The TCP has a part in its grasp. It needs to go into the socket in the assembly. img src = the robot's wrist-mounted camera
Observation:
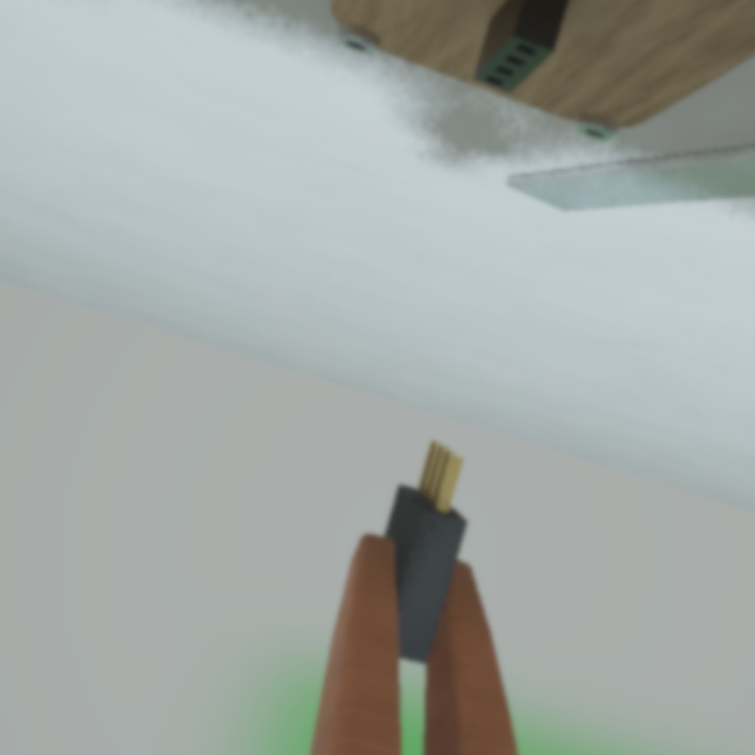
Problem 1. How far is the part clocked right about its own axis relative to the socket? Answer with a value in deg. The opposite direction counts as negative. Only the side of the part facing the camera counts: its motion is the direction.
0
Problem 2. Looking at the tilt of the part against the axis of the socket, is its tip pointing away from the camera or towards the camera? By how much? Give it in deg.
6° towards
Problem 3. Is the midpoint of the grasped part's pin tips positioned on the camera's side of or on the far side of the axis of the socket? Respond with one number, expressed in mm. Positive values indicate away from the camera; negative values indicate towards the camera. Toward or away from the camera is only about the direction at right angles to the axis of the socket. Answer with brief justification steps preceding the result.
Tip at (446, 448), socket at (510, 66)
Gap along the axis ≈ 47.6 mm
Pushed straight in, it lands at (550, 99)
Its miss has a component of 19.5 px away from the camera
Scale that way ≈ 2.48 px/mm
Offset = 19.5 / 2.48 = 7.9 mm
Answer: +7.9
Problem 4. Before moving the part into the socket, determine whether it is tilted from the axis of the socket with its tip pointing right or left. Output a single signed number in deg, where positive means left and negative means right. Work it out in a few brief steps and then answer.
Tip at (446, 448)
20 mm back along its center line: (406, 590)
If it were straight, that would be at (403, 592)
The difference has a component of 1.9 px right
At about 7.44 px/mm, that's 1.9 / 7.44 = 0.3 mm
Its tail end leans asin(0.3 / 20) = 1° that way, so its tip points left
Answer: +1
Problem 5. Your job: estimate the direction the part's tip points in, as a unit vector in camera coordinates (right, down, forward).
[0.27, -0.95, -0.15]
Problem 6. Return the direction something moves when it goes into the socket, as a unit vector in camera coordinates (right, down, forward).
[0.28, -0.96, -0.05]
